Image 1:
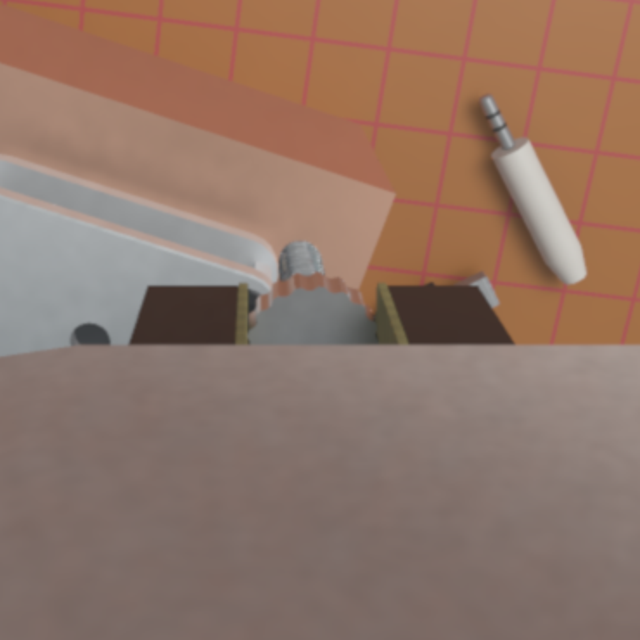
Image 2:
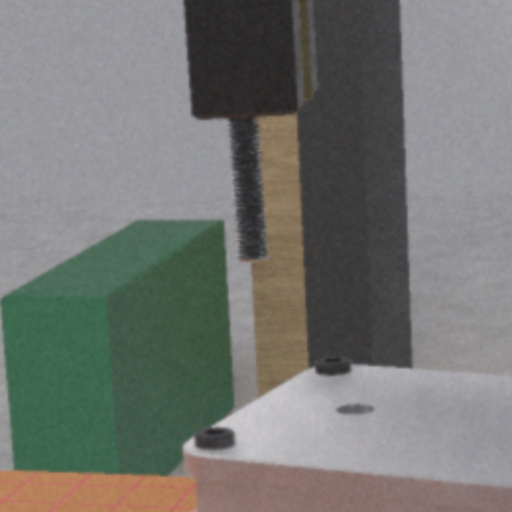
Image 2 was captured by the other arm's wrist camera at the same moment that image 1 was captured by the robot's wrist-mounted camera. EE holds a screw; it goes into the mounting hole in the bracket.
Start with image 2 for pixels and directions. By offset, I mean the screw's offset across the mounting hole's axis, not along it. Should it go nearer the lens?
Yes

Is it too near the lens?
No

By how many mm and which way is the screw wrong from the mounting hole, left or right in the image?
16.5 mm left

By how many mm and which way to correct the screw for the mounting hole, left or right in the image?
16.5 mm right

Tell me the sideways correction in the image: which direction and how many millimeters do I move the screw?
Right, 16.5 mm
